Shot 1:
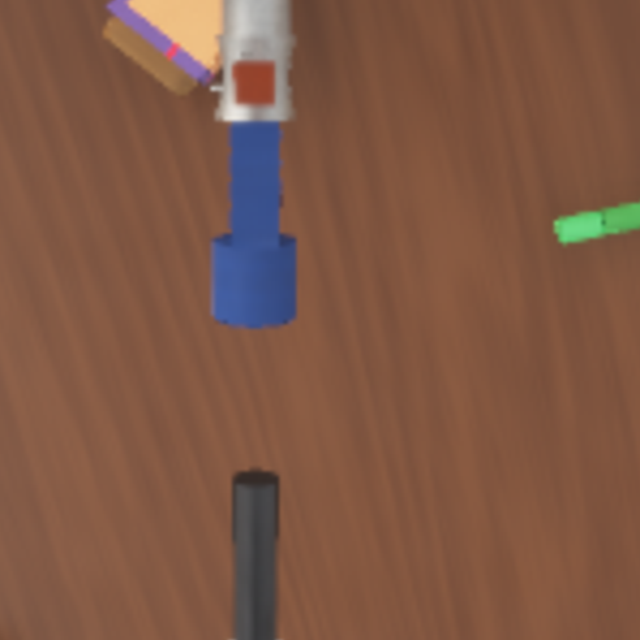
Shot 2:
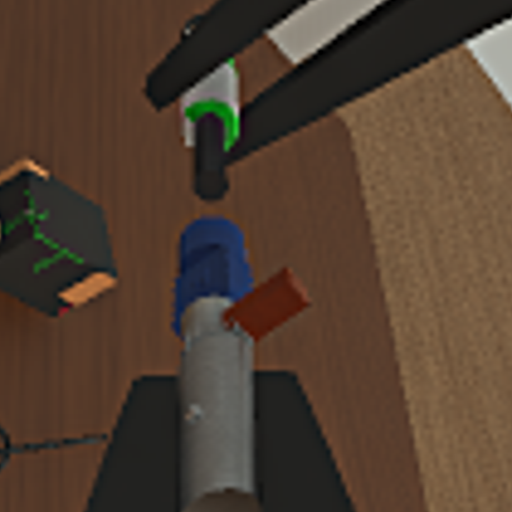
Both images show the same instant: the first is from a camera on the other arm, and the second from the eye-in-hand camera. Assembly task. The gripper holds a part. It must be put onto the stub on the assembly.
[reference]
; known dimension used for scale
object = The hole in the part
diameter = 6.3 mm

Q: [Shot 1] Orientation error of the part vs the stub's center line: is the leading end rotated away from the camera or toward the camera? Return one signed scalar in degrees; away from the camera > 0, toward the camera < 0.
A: 0
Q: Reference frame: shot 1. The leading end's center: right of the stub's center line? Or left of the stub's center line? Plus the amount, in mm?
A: left, 0.1 mm
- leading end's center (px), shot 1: (255, 317)
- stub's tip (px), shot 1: (255, 478)
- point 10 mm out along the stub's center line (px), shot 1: (255, 402)
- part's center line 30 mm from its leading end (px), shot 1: (255, 68)
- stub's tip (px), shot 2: (210, 186)
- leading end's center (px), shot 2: (211, 244)
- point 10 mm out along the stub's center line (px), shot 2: (211, 212)
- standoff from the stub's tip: 20.7 mm
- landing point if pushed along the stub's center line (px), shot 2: (210, 187)
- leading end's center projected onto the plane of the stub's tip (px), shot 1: (254, 477)
